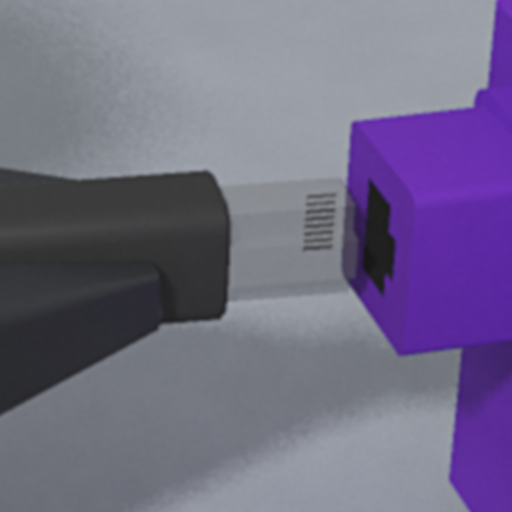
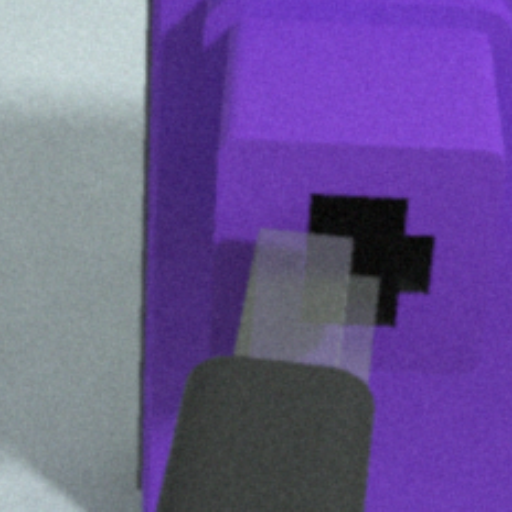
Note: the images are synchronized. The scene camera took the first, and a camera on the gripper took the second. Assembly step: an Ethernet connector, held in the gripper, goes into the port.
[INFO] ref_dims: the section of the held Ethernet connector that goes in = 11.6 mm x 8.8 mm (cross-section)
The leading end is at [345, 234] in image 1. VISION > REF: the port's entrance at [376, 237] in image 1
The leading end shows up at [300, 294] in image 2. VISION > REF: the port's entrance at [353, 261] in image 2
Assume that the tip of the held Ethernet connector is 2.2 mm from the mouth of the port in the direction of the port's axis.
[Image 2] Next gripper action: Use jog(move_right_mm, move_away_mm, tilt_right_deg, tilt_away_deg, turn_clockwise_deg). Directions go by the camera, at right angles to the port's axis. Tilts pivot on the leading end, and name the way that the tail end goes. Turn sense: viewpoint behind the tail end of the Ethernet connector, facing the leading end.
jog(3.8, -1.2, 5, 0, -1)

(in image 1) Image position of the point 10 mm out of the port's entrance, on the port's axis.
[293, 248]

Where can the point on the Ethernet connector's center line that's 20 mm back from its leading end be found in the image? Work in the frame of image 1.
[175, 247]

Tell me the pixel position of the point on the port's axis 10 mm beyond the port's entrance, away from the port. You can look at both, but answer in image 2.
[354, 356]

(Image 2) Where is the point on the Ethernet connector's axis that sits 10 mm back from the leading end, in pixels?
[284, 391]

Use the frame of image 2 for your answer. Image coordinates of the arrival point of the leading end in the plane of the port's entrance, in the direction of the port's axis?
[301, 274]

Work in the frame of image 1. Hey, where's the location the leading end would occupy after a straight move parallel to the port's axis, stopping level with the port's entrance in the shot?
[364, 232]

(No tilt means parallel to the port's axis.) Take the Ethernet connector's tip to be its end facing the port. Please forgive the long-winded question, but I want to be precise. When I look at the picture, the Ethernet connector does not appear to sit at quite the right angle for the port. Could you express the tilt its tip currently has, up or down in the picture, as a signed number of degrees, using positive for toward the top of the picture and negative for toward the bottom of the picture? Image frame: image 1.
-2.7°

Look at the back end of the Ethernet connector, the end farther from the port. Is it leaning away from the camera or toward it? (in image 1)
Away

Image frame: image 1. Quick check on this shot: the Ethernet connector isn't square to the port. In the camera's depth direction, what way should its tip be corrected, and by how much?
Away from the camera, 4.3°

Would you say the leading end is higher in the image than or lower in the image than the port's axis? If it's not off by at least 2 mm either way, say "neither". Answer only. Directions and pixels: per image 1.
neither

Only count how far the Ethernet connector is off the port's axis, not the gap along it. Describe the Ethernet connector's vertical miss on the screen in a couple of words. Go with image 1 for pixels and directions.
Too far up

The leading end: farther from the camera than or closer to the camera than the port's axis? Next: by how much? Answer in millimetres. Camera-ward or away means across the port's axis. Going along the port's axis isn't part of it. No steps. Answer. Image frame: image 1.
3.9 mm farther

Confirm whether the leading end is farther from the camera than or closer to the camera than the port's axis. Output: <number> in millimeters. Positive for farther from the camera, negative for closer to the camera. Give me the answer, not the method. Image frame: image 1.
3.9
